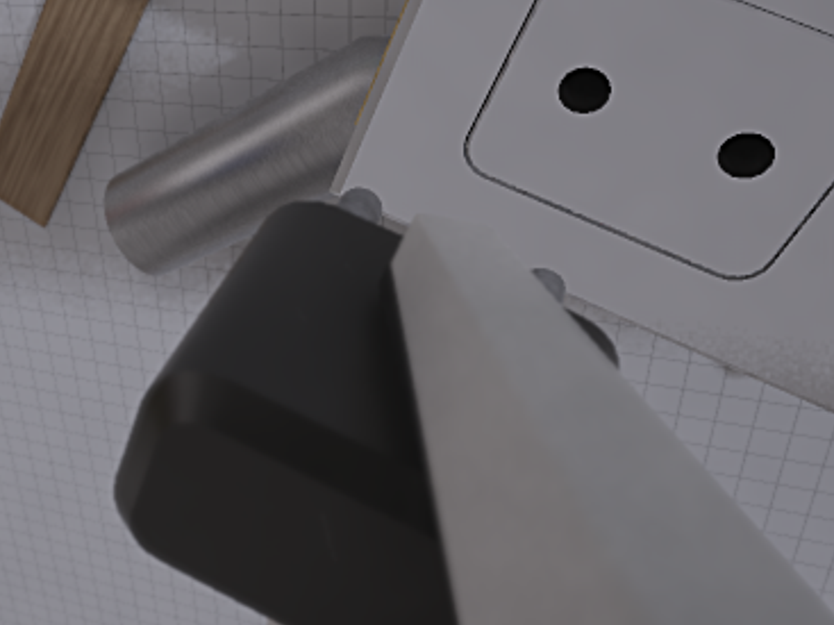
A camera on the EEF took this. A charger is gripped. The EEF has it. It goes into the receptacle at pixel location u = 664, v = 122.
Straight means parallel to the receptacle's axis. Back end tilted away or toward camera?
toward
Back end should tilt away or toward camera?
away
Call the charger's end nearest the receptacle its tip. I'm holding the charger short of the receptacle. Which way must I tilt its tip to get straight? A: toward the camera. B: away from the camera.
A
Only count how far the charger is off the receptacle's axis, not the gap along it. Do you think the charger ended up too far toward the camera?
No
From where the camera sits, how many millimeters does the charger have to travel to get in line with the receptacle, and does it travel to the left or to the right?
17.5 mm, to the right
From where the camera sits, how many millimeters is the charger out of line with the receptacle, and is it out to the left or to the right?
17.5 mm, to the left
